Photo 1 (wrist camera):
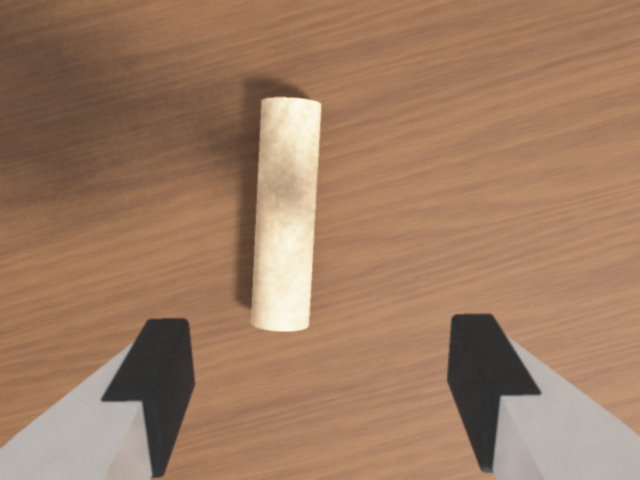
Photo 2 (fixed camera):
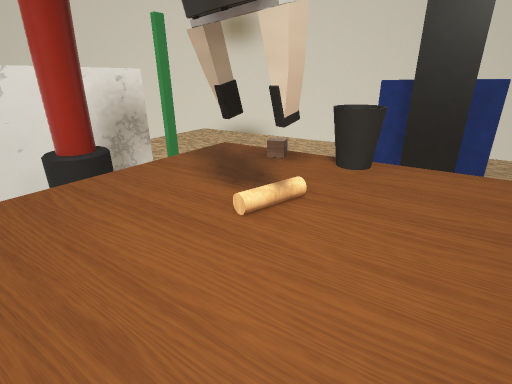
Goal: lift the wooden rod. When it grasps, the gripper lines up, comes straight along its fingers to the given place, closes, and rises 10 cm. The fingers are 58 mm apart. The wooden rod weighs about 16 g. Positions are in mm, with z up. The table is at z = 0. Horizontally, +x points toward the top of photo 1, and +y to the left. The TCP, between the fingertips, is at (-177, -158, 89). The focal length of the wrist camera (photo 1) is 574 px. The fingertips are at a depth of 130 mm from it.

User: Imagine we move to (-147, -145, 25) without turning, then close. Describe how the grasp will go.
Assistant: The fingers miss it, and close on air.

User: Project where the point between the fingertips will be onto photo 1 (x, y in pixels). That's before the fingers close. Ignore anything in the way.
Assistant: (281, 207)

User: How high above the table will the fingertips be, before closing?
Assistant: 25 mm

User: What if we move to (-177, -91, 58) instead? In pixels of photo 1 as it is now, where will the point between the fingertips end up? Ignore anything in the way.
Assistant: (82, 320)

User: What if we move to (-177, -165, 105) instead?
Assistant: (356, 374)

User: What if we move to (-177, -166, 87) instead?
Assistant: (356, 348)

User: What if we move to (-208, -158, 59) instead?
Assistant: (320, 428)
